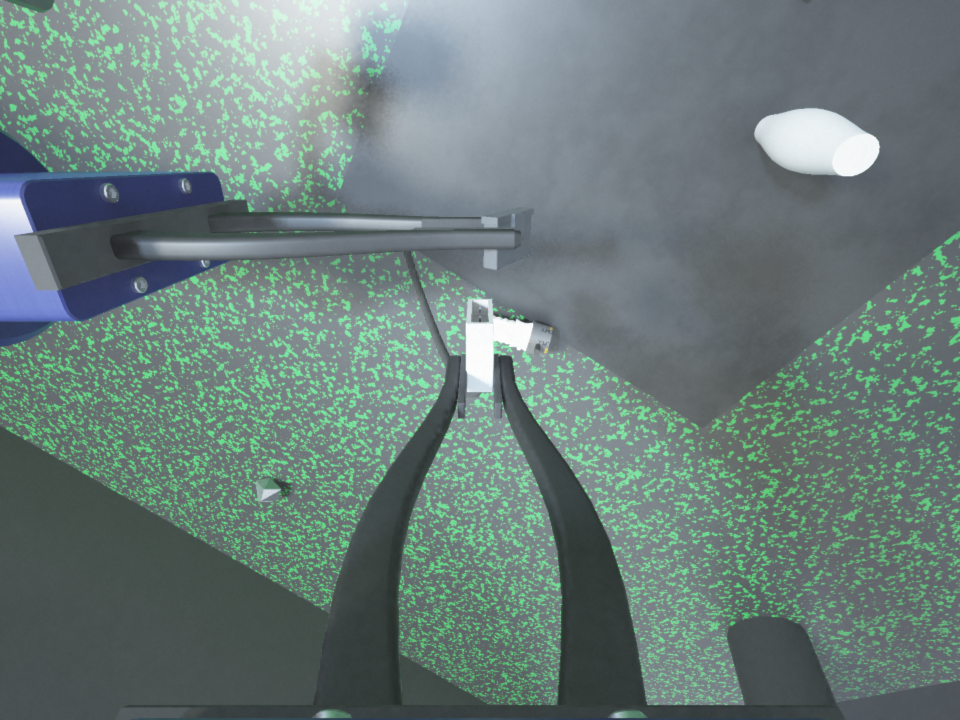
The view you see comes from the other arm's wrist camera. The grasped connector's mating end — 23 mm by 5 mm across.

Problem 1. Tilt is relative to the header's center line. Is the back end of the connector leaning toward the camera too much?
Yes

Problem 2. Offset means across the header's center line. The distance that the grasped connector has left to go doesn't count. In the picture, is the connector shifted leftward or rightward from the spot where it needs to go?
It's shifted rightward.

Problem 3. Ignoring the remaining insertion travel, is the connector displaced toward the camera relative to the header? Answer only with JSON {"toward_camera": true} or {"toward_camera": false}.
{"toward_camera": false}
